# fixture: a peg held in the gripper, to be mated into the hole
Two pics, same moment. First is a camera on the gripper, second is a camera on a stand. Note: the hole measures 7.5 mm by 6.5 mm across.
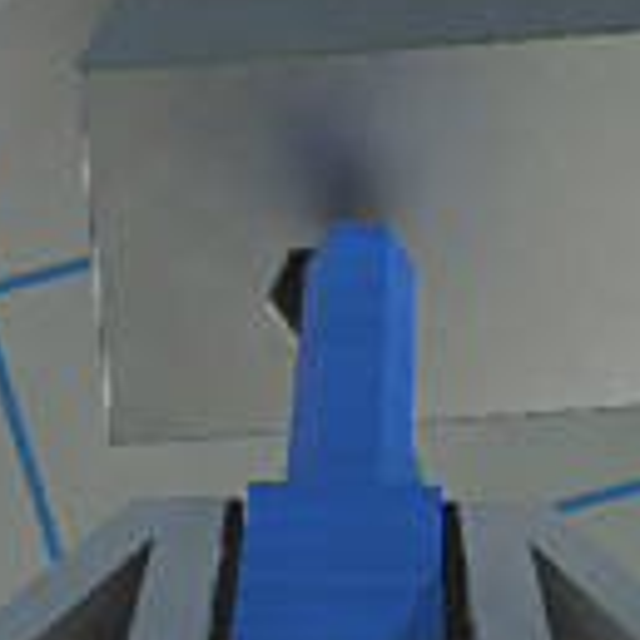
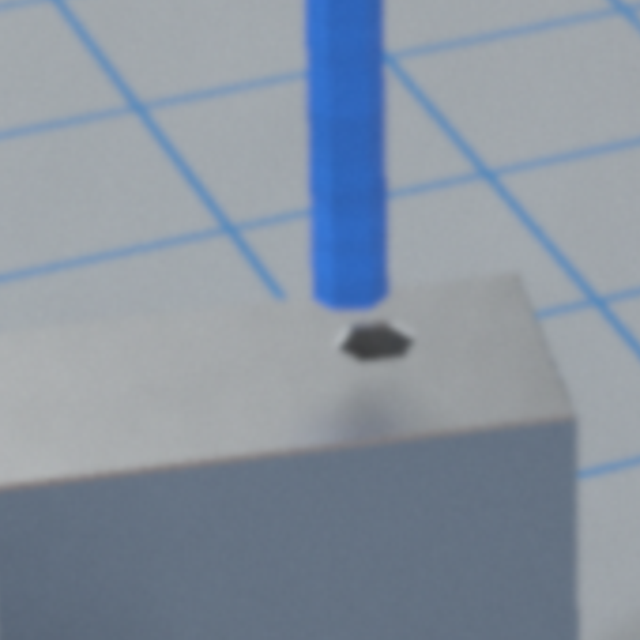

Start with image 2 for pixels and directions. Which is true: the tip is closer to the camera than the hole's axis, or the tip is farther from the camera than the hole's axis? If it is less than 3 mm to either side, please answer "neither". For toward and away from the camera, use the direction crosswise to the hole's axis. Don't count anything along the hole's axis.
closer
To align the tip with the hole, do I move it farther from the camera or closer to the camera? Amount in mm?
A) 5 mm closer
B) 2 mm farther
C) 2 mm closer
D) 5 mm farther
D
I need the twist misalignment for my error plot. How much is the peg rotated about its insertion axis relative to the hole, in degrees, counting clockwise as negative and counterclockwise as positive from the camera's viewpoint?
-5°
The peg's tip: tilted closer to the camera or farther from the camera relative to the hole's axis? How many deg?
8 degrees closer
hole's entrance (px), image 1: (322, 296)
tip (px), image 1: (360, 265)
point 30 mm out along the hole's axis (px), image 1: (316, 437)
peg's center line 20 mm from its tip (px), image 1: (353, 396)
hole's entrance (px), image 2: (376, 340)
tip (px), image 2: (350, 297)
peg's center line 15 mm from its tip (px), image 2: (347, 148)
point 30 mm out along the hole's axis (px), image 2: (367, 63)
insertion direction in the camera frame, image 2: [-0.03, 0.86, 0.51]
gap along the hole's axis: 8 mm
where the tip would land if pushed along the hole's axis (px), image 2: (353, 366)
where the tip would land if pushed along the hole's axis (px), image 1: (360, 236)
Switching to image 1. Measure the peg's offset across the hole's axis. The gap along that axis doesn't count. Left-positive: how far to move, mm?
3 mm
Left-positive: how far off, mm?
-3 mm
